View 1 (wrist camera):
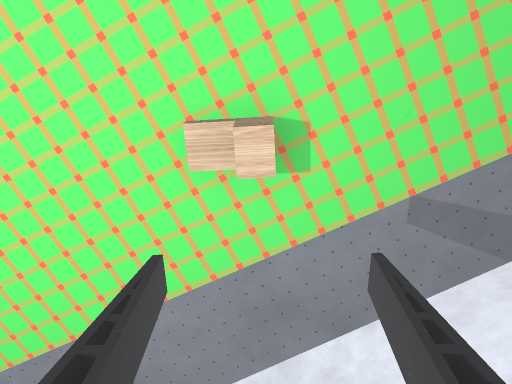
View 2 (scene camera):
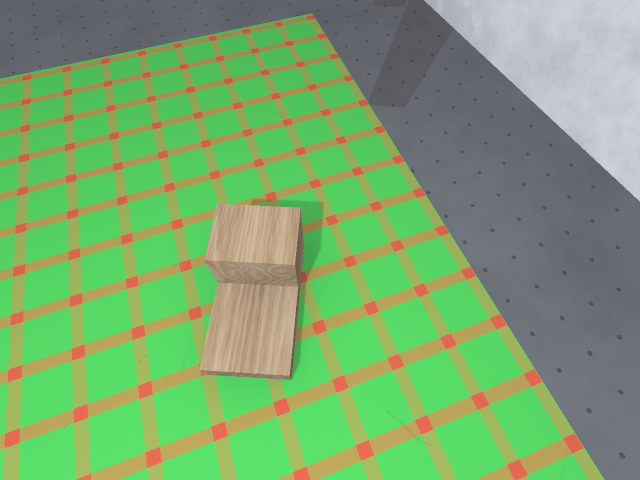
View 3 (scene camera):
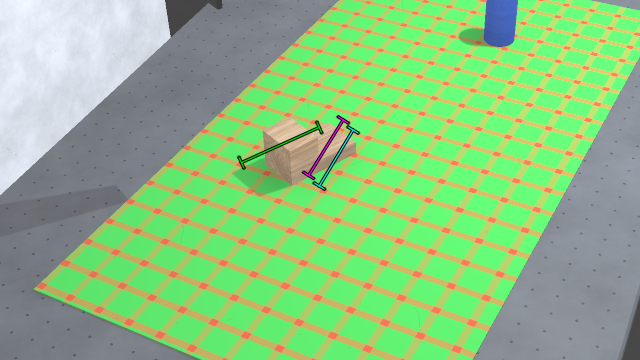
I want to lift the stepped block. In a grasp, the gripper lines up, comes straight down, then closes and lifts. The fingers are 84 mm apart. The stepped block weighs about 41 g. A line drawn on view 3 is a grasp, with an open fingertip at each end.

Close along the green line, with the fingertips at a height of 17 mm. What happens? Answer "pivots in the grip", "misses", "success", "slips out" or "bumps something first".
success
